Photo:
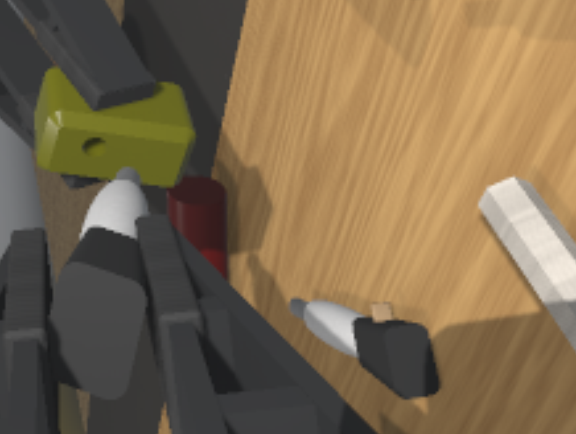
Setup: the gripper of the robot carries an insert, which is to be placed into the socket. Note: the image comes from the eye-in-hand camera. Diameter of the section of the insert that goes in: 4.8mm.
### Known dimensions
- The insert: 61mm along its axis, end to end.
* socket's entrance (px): x=94, y=147
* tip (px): x=128, y=180
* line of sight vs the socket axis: 44°
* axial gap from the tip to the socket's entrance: 12.4 mm
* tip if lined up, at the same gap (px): x=101, y=194
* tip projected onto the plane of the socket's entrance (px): x=119, y=133
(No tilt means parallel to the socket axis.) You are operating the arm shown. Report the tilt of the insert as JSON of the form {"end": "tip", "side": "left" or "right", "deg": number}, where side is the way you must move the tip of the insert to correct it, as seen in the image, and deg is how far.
{"end": "tip", "side": "left", "deg": 8}
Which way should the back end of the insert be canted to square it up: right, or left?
It should be canted right.
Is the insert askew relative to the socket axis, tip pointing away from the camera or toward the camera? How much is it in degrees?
31° away
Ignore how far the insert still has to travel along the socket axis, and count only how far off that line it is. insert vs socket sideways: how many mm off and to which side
5.5 mm, right
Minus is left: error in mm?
5.5 mm
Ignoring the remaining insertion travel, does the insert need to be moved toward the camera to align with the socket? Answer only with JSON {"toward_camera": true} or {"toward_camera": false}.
{"toward_camera": false}
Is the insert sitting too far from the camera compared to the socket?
No
